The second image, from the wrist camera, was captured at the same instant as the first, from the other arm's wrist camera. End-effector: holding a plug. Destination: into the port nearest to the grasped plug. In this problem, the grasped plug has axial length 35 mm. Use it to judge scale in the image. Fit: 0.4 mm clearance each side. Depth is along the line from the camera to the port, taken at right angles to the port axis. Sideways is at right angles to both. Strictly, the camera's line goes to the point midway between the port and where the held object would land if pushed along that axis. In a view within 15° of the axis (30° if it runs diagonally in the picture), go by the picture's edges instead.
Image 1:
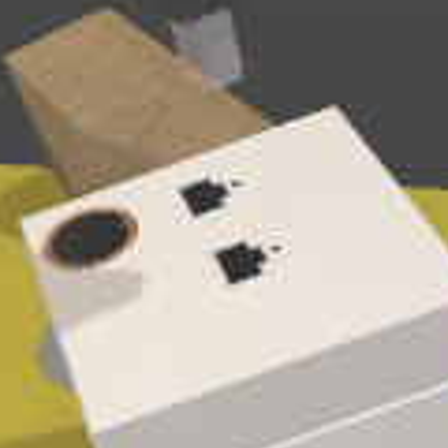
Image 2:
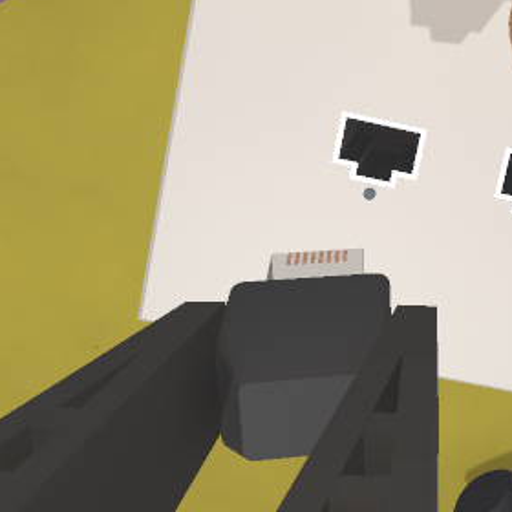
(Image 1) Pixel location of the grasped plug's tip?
(213, 79)
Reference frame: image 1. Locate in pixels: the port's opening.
(237, 263)
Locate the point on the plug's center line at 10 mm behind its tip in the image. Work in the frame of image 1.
(200, 30)
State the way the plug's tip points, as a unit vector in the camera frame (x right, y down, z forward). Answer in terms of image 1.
[0.28, 0.80, 0.53]
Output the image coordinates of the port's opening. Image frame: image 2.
(379, 145)
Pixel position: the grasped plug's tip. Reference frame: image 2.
(319, 273)
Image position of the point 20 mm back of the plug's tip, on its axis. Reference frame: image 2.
(311, 346)
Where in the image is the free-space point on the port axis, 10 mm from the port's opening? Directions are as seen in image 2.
(369, 164)
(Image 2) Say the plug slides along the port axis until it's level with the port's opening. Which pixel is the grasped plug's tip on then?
(375, 166)
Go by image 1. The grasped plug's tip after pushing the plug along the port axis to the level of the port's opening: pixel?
(254, 257)
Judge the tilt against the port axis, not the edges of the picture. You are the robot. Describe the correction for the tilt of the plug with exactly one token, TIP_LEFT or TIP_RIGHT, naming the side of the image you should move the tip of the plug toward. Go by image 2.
TIP_RIGHT
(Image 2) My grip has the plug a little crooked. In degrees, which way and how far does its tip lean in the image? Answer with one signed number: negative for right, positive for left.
9°
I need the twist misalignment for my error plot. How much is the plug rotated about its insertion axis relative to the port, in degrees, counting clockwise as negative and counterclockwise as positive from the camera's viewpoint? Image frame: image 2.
13°
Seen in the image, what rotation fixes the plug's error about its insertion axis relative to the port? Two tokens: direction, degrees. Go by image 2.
clockwise 13
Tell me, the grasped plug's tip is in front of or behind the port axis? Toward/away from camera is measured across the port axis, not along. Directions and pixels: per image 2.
behind
